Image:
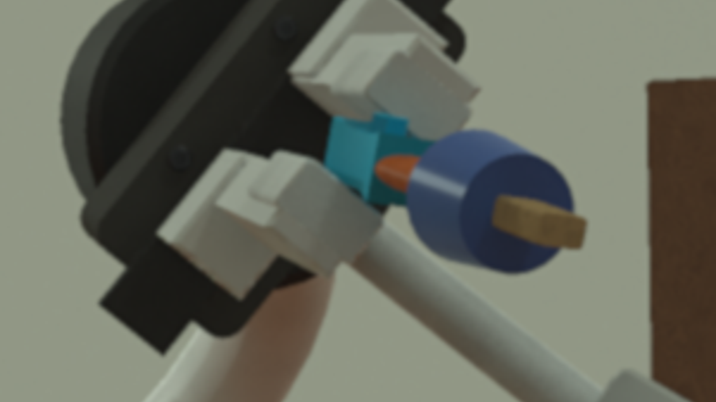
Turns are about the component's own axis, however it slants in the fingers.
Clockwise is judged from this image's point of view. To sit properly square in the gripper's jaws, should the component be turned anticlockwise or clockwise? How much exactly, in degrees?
Clockwise, 30°
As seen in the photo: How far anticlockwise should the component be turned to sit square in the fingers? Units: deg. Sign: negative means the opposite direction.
-30
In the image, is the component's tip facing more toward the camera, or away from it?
Toward
